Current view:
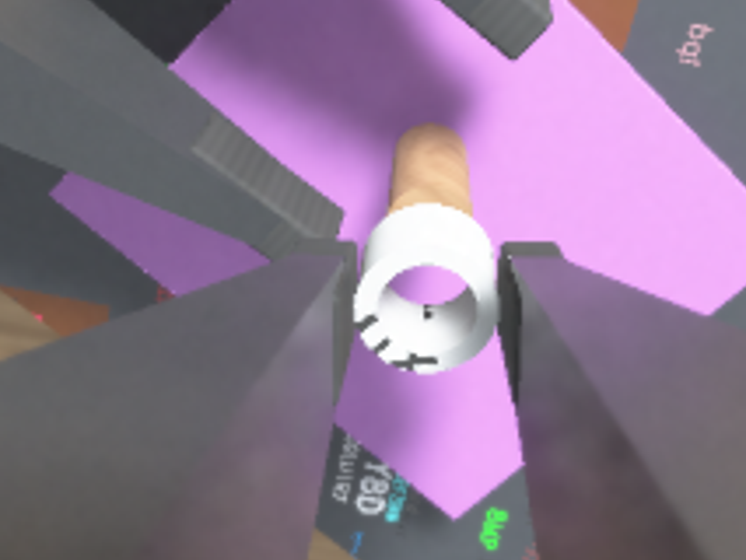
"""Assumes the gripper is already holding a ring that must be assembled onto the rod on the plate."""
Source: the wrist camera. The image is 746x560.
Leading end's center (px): [428, 264]
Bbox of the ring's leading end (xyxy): [362, 204, 493, 321]
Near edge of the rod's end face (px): [430, 186]
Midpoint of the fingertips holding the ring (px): [427, 286]
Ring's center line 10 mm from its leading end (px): [427, 294]
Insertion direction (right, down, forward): [-0.03, -0.34, 0.94]
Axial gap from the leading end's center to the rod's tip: 0 mm
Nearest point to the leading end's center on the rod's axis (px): [429, 227]
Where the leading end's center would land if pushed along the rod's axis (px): [428, 263]
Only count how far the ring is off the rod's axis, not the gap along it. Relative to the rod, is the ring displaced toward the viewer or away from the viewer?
Away from the viewer
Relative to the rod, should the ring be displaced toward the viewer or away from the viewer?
Toward the viewer
